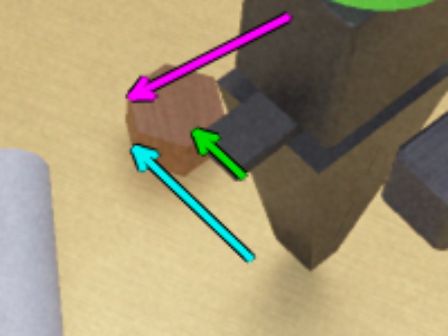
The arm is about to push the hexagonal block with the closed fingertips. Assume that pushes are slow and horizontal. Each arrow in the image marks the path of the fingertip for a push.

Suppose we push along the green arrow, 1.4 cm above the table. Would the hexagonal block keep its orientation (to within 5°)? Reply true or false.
true
